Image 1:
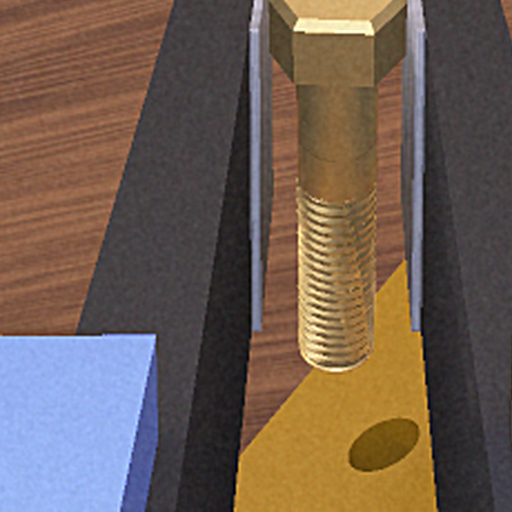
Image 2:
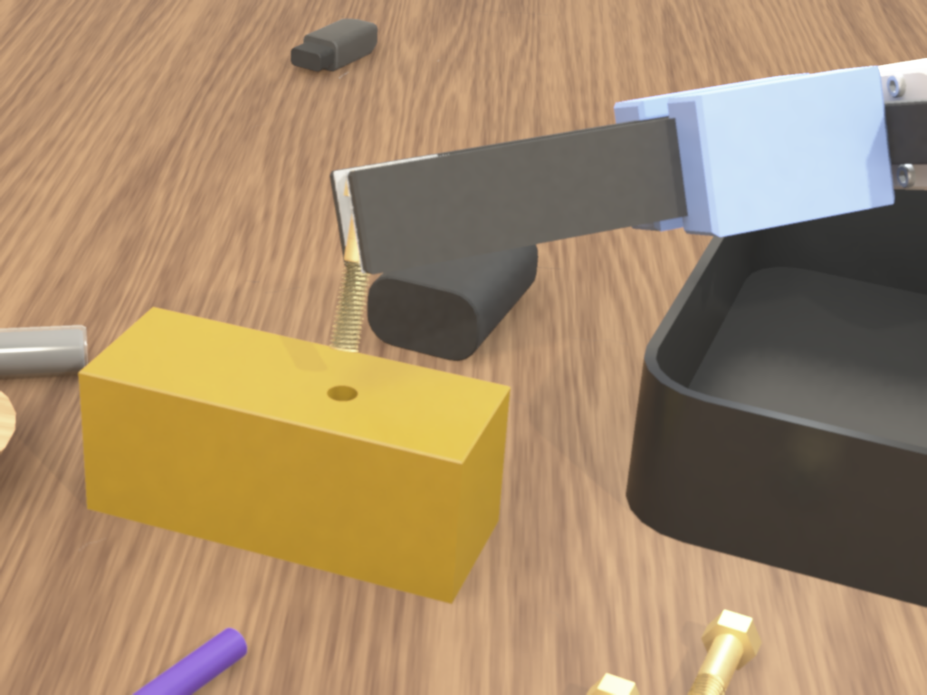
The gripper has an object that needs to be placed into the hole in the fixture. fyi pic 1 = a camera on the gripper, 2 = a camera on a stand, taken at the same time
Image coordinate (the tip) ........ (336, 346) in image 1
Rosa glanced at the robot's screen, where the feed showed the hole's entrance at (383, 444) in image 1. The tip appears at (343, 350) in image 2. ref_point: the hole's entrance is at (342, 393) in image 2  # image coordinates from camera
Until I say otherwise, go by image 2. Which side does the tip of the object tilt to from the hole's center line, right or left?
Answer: Left
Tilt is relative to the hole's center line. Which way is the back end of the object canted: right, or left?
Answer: It's canted right.
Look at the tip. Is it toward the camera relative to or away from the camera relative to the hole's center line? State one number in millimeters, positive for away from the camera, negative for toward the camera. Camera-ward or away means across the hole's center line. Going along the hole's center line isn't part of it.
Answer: 0.0
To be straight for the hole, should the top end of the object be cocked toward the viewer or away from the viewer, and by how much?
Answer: Toward the viewer, 25°
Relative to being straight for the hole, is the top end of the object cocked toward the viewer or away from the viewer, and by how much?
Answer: Away from the viewer, 25°
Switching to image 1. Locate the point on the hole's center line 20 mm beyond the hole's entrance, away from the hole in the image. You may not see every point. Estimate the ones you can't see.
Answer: (285, 241)
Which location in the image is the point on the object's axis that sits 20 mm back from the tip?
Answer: (337, 152)
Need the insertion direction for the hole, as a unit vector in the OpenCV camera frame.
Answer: [0.37, 0.87, 0.32]
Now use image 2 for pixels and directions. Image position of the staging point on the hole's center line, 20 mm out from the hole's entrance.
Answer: (344, 305)
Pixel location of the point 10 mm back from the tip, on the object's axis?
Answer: (352, 300)
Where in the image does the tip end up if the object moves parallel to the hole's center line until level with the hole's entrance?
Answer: (342, 393)
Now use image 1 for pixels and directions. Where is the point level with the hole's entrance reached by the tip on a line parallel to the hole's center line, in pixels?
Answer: (383, 444)
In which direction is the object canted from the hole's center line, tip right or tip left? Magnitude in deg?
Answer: Left, 18°
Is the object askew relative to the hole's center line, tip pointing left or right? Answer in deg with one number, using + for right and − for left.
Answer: -18
